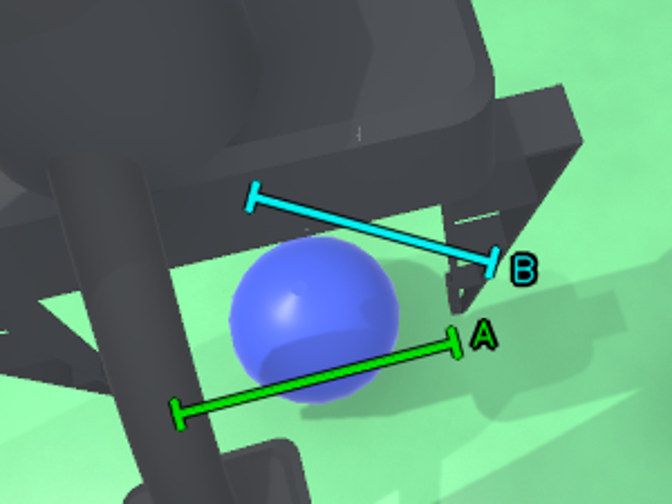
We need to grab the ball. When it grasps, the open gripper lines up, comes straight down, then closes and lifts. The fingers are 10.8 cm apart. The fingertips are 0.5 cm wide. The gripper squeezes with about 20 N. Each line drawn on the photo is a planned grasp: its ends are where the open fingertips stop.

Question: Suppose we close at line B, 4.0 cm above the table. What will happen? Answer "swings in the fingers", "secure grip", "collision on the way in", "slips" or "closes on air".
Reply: closes on air
